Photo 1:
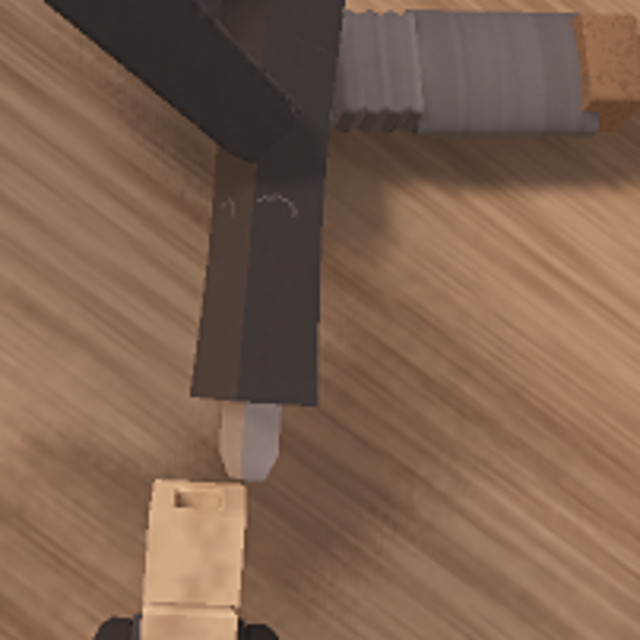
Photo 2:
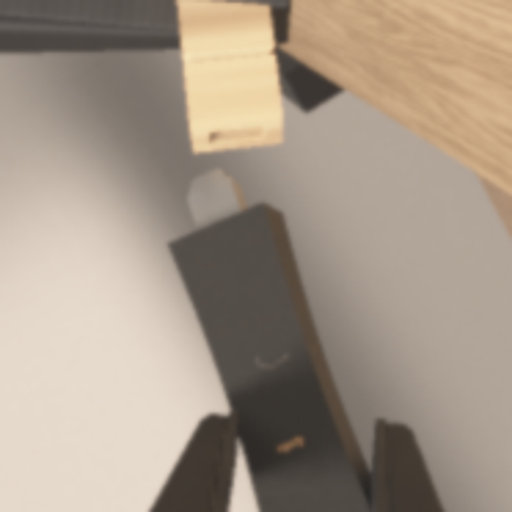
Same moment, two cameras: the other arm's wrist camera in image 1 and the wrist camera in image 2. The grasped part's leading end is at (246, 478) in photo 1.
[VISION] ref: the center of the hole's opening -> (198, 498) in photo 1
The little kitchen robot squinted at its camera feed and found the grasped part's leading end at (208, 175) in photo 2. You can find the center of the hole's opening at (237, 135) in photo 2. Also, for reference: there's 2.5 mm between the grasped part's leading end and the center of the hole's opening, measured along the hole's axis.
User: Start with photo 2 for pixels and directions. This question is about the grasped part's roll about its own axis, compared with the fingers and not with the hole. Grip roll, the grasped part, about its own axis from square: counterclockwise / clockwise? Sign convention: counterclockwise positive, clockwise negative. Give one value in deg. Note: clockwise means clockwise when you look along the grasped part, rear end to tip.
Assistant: 18
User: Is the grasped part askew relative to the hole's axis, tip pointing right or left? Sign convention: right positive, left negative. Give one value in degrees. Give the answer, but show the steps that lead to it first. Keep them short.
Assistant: Tip at (208, 175)
20 mm back along its center line: (277, 378)
If it were straight, that would be at (229, 389)
The difference has a component of 48.2 px right
At about 11.46 px/mm, that's 48.2 / 11.46 = 4.2 mm
Its rear end leans asin(4.2 / 20) = 12° that way, so its tip points left
=> -12
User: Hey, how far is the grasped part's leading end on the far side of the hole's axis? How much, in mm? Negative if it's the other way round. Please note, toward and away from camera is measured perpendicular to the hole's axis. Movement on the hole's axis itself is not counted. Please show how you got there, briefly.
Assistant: Photo 2: tip at (208, 175), hole at (237, 135)
Photo 1: tip at (246, 478), hole at (198, 498)
Let g be the gap along the axis, d the offset away from photo 2's camera, and s the offset to the right in photo 2
s ≈ -3.0 mm
In photo 2 it looks 3.4 mm out along the axis: 0.94 g + 0.35 d = 3.4
In photo 1 it looks 3.2 mm across the axis (right is positive): 1.0 d = 3.2
Solving: g = 2.4 mm, d = 3.2 mm
=> 3.2
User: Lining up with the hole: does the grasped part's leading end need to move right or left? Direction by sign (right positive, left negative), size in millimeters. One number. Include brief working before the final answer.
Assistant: Tip at (208, 175), hole at (237, 135)
Gap along the axis ≈ 2.5 mm
Pushed straight in, it lands at (205, 150)
Its miss has a component of 33.1 px left
Scale that way ≈ 10.91 px/mm
Offset = 33.1 / 10.91 = 3.0 mm
=> 3.0
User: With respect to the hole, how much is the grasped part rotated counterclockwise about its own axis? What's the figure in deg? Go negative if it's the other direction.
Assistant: 19
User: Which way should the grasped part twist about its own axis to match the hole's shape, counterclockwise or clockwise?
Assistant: clockwise
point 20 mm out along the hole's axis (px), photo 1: (219, 220)
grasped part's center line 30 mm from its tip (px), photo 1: (278, 53)
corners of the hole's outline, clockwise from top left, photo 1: (178, 487), (220, 490), (219, 508), (176, 506)
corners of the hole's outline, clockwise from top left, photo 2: (211, 132), (262, 127), (263, 138), (212, 144)
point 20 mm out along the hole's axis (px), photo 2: (261, 350)
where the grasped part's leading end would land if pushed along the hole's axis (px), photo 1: (243, 513)
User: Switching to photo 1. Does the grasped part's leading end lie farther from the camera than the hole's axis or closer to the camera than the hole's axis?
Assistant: closer
